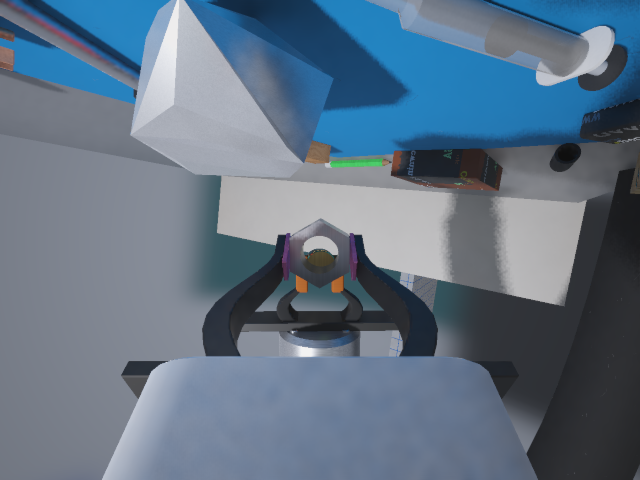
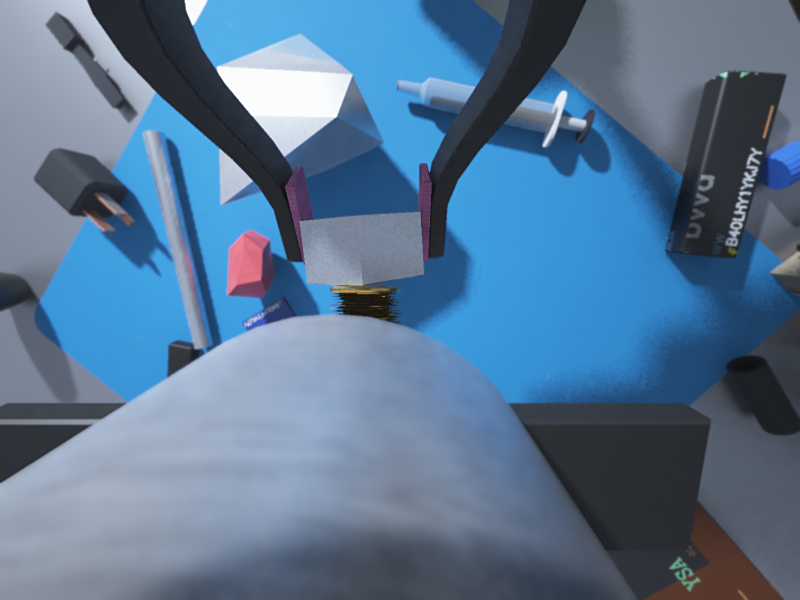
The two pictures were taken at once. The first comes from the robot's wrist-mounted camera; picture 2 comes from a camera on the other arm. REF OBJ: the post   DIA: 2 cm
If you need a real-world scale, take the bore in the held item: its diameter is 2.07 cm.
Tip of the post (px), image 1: [321, 266]
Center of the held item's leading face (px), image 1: [320, 249]
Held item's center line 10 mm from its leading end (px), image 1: [320, 252]
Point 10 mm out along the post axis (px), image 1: [321, 267]
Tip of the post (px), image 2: [366, 286]
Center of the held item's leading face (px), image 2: [368, 275]
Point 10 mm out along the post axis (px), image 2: [366, 249]
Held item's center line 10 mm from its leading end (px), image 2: [365, 241]
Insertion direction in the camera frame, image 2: [0.00, 1.00, 0.01]
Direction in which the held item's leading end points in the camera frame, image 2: [0.07, 0.98, 0.20]
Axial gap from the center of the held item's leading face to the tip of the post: 0.37 cm
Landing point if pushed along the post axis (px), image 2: [368, 287]
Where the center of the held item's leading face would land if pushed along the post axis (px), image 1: [320, 249]
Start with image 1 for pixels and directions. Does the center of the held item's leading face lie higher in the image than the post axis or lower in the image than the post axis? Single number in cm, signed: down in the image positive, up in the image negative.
-1.03
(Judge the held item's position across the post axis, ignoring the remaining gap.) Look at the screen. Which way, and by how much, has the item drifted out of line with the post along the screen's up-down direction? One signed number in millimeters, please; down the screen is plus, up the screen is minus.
-10.3 mm
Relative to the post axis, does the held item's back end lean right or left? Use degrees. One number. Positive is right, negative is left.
-4.3
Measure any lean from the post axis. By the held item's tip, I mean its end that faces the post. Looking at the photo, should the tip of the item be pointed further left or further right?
It should be pointed further left.
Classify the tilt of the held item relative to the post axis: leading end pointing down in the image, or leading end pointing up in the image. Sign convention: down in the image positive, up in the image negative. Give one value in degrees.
-11.1
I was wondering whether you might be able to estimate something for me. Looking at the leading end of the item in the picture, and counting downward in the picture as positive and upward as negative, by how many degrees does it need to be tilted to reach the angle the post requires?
+11.1°
